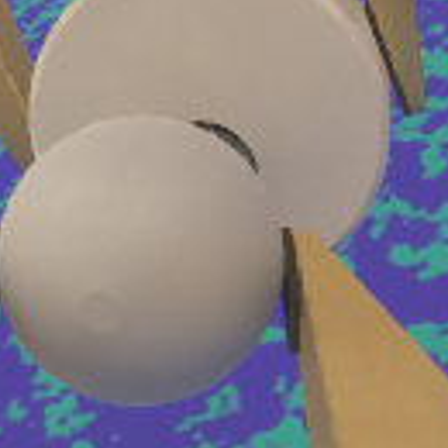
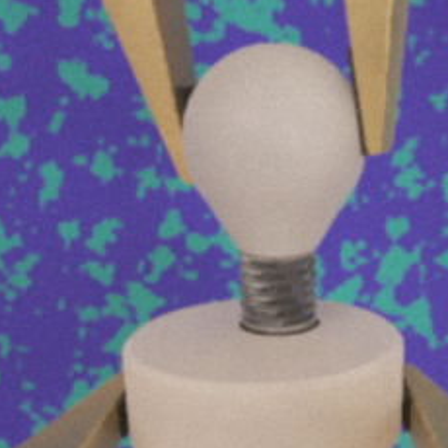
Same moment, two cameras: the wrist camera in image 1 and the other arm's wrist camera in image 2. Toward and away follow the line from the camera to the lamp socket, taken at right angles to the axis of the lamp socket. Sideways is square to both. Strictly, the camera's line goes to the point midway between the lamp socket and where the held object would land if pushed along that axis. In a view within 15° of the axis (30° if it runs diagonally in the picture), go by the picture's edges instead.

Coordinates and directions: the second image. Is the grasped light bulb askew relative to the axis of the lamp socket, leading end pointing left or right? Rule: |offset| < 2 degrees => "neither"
neither
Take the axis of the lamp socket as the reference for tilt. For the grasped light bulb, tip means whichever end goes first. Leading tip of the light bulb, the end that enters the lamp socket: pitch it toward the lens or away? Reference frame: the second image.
Toward the lens
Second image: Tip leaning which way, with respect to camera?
Away from the camera.
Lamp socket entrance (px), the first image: (202, 174)
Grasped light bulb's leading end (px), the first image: (202, 177)
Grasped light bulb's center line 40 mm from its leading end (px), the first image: (119, 287)
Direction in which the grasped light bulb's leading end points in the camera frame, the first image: [0.18, -0.21, 0.96]
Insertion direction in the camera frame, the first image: [0.14, -0.30, 0.94]
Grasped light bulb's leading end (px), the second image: (278, 318)
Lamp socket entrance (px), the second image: (279, 323)
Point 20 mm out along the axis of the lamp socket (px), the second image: (276, 213)
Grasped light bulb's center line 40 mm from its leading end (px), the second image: (274, 87)
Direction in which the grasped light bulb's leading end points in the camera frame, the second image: [0.01, 0.93, 0.37]
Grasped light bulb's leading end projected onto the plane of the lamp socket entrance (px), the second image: (278, 323)
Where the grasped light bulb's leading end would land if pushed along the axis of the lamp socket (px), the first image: (203, 174)
